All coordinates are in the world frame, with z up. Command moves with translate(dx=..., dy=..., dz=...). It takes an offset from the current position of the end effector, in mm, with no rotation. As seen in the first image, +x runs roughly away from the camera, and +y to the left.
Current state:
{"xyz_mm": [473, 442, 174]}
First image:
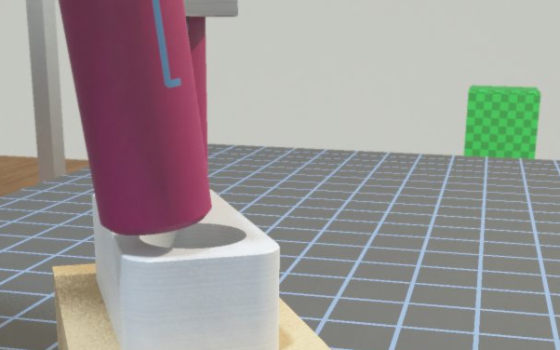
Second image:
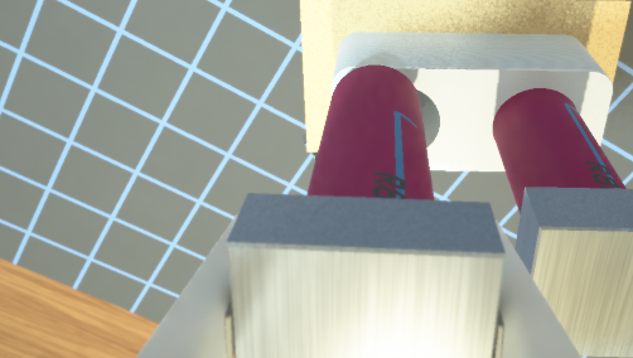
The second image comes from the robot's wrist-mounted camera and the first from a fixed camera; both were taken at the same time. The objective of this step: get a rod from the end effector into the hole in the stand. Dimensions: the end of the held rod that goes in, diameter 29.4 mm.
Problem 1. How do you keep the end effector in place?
translate(dx=0, dy=0, dz=0)
